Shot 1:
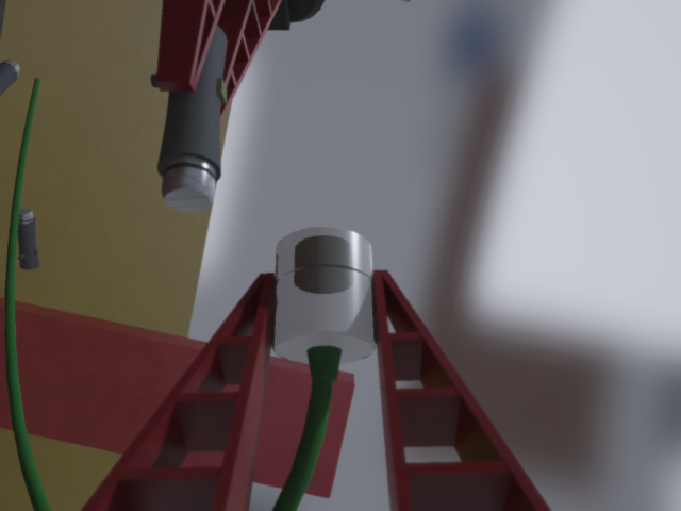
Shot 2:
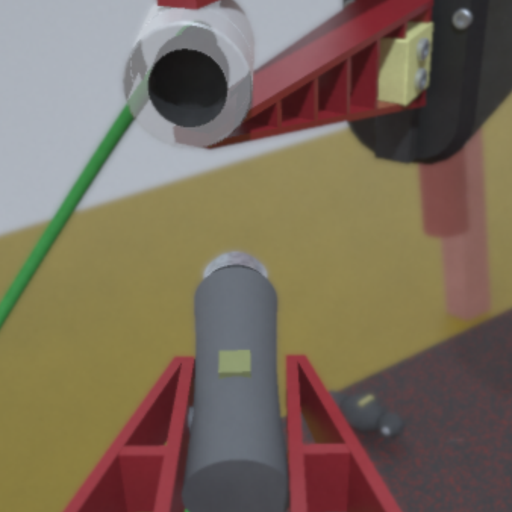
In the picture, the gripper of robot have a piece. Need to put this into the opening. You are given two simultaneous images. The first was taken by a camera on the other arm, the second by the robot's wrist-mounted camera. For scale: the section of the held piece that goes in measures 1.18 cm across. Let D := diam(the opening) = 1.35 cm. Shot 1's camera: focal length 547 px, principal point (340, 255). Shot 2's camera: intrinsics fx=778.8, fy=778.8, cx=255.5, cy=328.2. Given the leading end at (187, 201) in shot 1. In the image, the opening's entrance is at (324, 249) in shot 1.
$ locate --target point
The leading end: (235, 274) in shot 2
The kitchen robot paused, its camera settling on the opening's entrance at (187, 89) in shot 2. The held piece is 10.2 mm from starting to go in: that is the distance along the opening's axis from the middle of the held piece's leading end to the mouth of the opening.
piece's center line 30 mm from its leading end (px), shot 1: (195, 98)
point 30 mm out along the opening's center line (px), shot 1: (323, 145)
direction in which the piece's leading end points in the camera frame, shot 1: [0.06, 0.90, -0.43]
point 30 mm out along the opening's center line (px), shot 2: (168, 167)
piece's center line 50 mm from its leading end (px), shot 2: (237, 495)
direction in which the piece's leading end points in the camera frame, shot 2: [-0.03, -0.63, 0.77]
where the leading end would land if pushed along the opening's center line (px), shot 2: (237, 245)
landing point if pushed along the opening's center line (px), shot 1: (182, 240)
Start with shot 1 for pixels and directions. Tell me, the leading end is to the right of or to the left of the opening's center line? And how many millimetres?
left, 32 mm
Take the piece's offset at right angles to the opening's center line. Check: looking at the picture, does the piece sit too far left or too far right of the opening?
Too far left
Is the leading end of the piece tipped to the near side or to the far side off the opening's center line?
far side
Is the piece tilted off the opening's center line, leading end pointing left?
no
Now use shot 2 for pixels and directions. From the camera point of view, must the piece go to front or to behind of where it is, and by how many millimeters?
To front, 29 mm
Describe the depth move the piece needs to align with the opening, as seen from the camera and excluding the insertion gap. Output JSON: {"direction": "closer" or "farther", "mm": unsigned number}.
{"direction": "closer", "mm": 29}
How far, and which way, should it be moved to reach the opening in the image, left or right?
12 mm left
